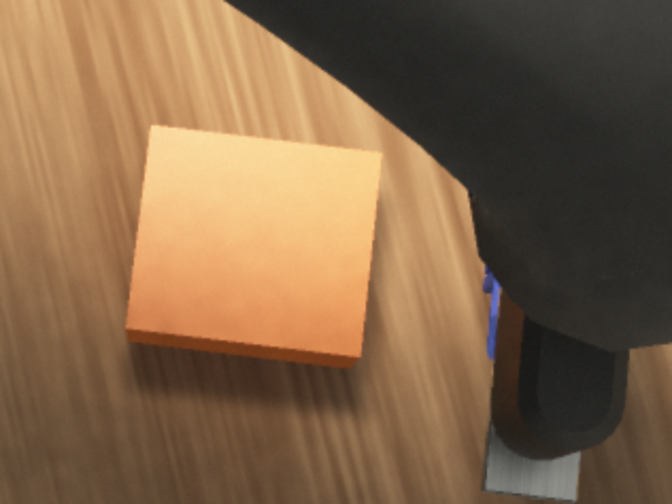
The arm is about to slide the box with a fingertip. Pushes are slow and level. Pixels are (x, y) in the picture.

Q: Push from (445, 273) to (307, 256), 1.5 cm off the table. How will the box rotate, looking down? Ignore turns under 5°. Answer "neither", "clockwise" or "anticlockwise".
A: neither
